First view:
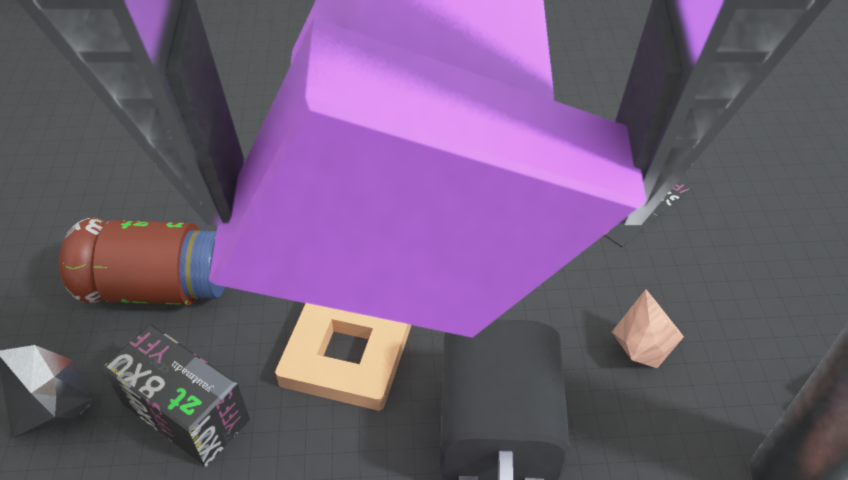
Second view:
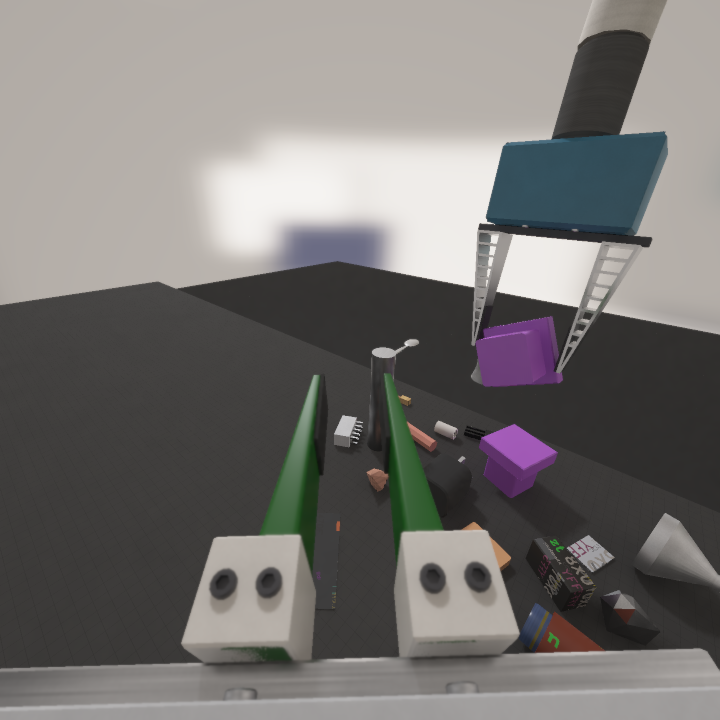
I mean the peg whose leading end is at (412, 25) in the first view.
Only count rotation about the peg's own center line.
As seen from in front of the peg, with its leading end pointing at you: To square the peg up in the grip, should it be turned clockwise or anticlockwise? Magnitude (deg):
clockwise, 26 degrees
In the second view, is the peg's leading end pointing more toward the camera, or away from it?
toward
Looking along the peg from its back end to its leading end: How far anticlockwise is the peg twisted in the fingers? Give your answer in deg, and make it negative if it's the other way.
-26
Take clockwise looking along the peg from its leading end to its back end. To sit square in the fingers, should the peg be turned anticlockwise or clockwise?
clockwise
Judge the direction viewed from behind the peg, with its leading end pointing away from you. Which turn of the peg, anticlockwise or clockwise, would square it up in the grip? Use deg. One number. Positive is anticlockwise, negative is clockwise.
26
